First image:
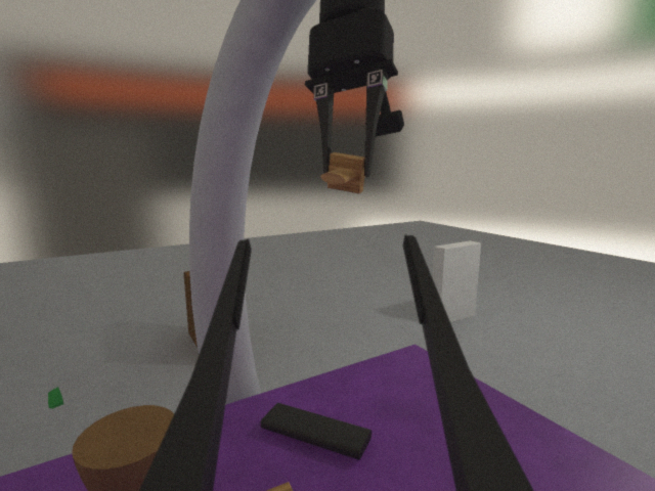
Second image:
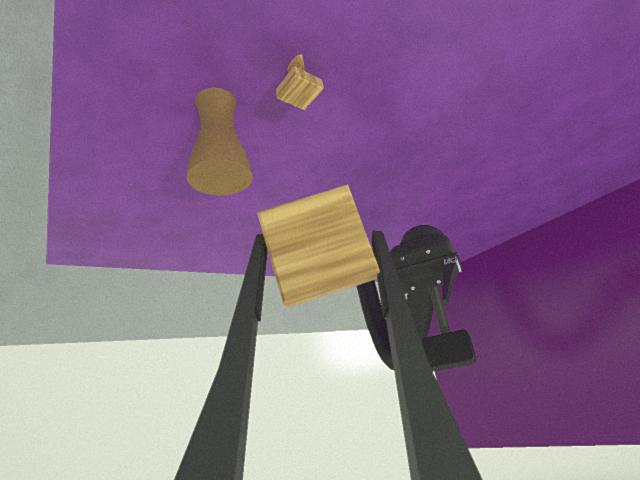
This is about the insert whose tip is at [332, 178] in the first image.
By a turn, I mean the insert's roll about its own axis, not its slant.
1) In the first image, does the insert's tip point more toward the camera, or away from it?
Toward
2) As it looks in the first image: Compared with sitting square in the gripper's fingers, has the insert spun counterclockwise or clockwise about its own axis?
Clockwise
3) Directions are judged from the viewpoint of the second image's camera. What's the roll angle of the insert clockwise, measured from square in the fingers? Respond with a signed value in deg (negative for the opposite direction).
-16
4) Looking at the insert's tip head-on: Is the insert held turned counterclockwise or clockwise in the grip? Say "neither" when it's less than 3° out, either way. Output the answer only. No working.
Clockwise
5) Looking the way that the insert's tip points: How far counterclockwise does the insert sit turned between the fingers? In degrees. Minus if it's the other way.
16
